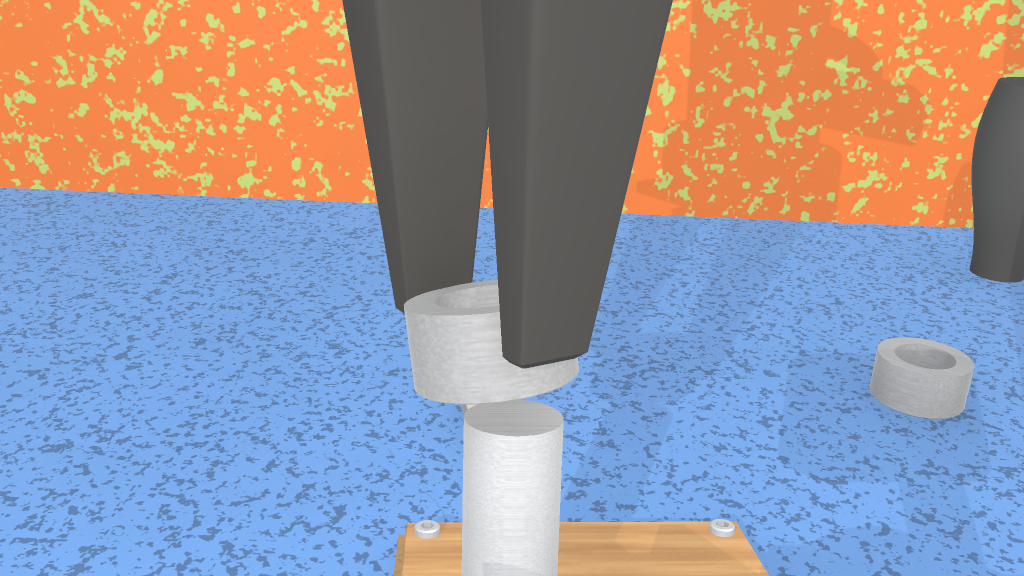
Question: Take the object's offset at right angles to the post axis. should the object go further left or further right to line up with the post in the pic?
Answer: further right

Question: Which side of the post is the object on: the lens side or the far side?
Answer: the lens side

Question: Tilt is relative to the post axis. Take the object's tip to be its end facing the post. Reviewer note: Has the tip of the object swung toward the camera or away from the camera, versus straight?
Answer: The tip has swung 3° toward the camera.

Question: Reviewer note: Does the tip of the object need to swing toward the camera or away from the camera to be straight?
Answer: The tip needs to swing 3° away from the camera.

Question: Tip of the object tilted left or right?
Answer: Right
